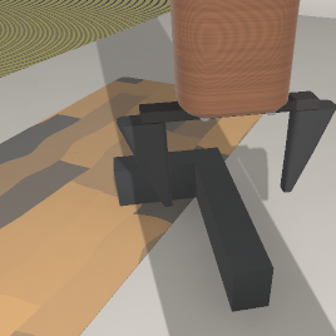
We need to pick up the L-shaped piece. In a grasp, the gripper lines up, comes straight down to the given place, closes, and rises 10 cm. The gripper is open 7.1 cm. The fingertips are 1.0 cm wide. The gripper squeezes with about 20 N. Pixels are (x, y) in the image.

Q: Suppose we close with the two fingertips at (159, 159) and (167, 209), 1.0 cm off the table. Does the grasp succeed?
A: Yes
